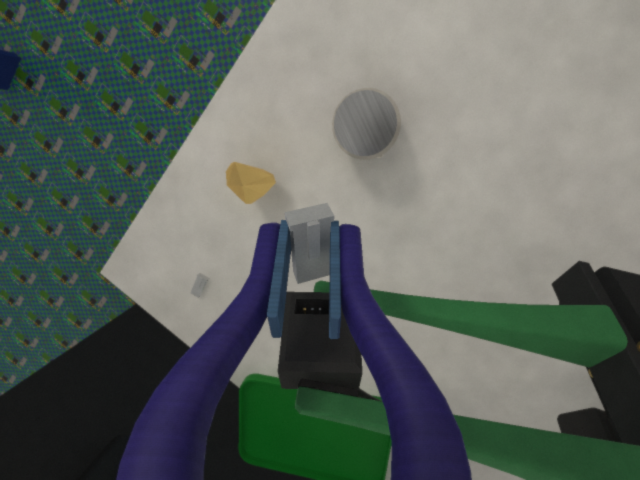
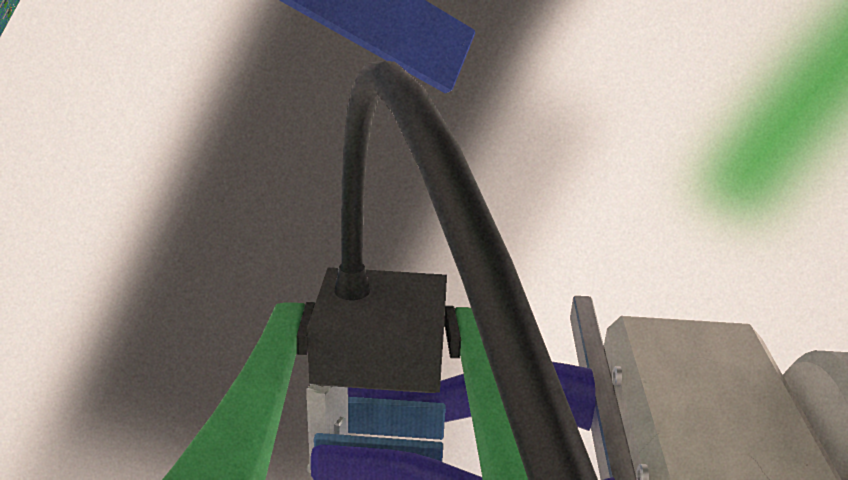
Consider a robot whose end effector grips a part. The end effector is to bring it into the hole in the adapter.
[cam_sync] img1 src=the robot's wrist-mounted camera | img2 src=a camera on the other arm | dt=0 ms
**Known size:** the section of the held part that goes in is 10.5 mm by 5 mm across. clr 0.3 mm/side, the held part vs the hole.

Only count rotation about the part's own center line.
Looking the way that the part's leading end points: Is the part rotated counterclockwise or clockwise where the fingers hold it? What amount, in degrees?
counterclockwise, 20 degrees
